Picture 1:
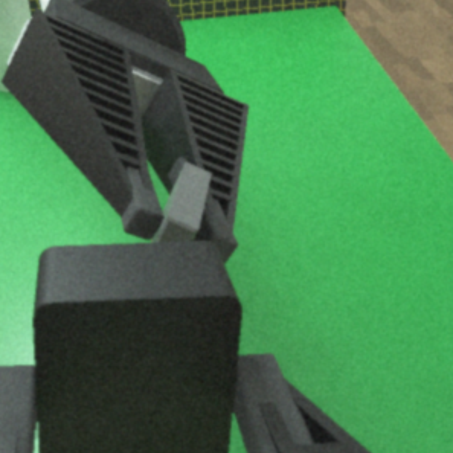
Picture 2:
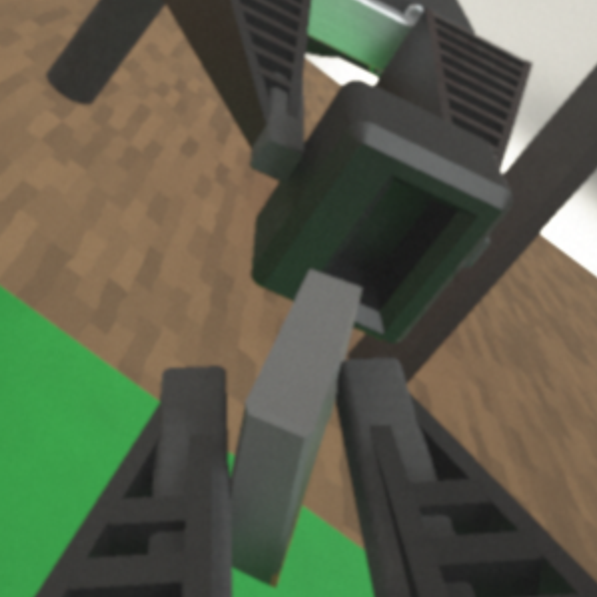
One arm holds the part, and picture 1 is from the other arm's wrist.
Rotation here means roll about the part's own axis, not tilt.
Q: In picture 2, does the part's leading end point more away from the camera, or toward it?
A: away
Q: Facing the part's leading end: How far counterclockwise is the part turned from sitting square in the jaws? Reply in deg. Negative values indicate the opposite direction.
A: 10
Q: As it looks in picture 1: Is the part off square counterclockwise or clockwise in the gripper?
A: counterclockwise
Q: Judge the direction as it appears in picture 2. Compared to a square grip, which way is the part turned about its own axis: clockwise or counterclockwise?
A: clockwise
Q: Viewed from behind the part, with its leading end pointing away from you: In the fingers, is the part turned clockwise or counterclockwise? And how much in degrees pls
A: clockwise, 10°
